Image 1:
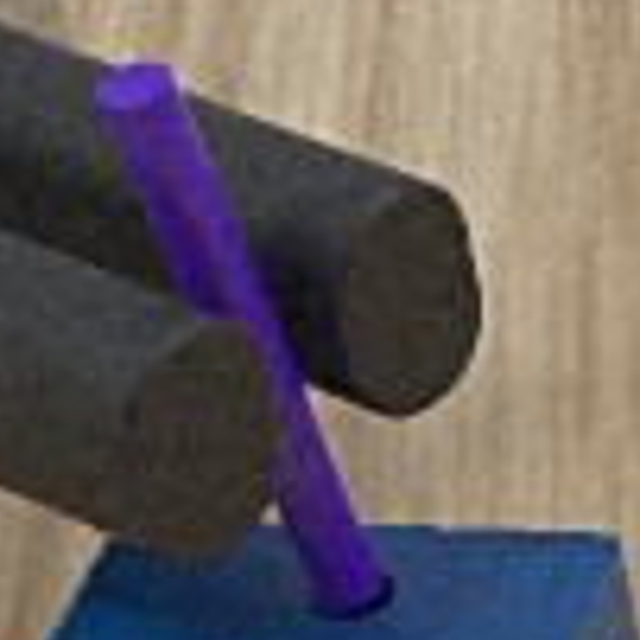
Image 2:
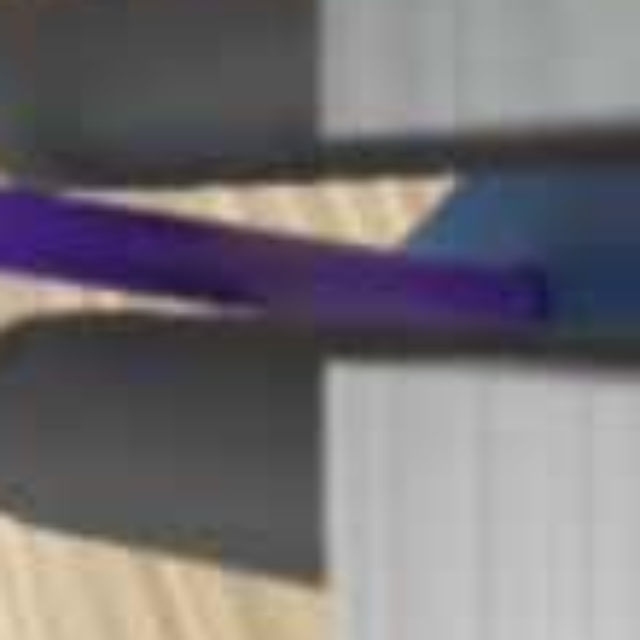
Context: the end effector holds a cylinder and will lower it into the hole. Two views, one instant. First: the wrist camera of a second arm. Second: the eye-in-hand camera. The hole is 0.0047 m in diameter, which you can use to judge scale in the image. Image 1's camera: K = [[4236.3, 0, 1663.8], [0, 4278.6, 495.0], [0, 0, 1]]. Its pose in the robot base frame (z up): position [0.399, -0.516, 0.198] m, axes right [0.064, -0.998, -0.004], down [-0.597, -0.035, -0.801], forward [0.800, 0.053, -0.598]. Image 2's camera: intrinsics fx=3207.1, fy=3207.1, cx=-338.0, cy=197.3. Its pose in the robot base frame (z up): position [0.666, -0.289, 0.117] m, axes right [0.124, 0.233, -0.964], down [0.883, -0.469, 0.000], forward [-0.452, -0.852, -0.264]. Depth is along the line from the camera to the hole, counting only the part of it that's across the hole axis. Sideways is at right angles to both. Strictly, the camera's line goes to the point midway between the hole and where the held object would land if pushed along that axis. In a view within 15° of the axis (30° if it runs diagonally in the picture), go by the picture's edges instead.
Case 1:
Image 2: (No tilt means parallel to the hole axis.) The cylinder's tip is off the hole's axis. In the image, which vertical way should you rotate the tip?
Up
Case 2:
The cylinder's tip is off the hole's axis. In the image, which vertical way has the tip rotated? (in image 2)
Down
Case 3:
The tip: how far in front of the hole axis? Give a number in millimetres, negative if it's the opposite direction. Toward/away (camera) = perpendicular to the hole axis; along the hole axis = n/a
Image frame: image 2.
0.0
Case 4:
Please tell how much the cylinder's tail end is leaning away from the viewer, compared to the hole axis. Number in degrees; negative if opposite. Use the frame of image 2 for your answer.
-1
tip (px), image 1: [349, 588]
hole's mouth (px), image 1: [351, 594]
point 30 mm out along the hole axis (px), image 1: [254, 189]
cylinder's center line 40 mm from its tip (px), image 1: [135, 87]
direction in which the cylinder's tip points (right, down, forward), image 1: [0.09, 0.72, 0.69]
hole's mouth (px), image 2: [520, 311]
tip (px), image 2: [512, 311]
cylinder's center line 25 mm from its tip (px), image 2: [53, 237]
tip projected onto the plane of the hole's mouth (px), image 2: [520, 311]
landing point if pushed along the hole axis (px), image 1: [351, 594]
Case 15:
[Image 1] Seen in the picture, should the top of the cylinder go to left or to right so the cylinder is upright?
right
